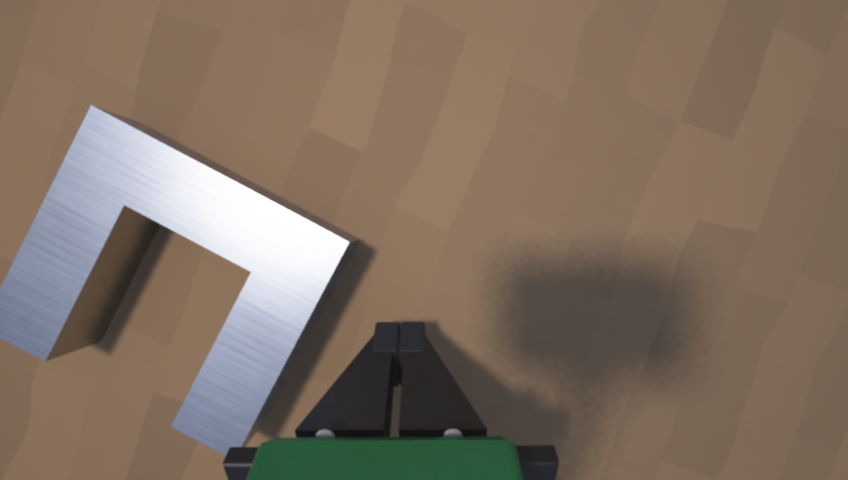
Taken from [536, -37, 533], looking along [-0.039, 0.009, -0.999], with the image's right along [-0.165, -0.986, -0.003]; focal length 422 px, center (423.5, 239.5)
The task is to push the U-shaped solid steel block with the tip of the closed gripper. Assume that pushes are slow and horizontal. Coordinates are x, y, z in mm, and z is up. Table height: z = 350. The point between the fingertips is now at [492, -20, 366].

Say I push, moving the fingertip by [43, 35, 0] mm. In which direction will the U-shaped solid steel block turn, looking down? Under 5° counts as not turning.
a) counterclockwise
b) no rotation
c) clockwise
a

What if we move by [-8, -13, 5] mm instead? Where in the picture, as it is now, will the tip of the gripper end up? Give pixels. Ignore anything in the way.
[435, 357]
